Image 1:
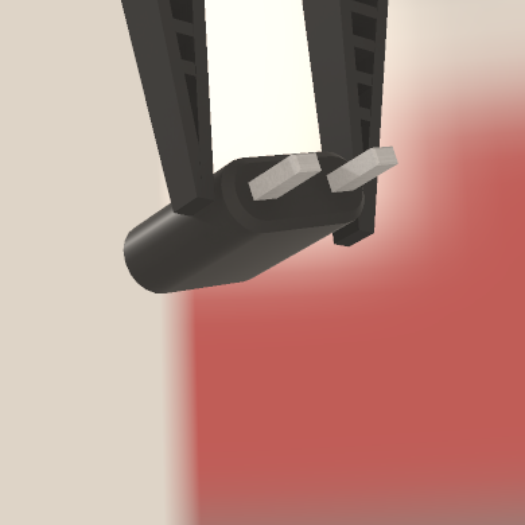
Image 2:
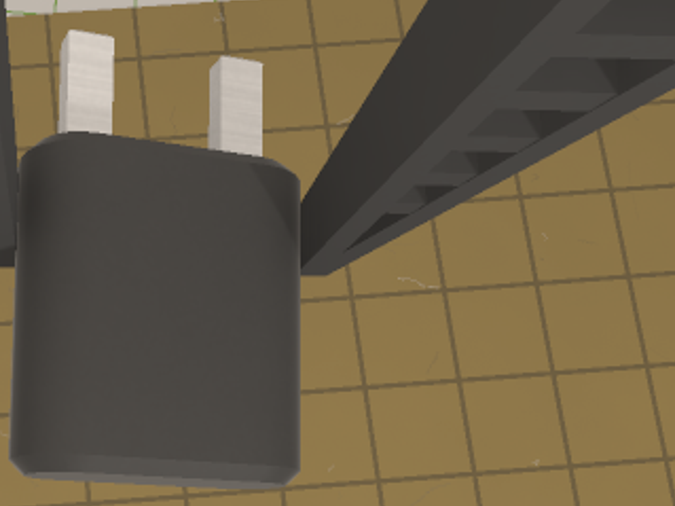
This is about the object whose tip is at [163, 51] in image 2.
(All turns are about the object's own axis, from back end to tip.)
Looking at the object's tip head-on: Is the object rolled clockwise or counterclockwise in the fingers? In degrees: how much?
15 degrees counterclockwise

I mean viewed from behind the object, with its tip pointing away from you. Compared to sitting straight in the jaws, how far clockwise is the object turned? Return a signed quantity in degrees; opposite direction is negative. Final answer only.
+15

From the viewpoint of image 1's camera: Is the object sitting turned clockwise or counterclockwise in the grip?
counterclockwise

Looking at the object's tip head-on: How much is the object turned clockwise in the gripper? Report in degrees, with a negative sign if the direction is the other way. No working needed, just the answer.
-15
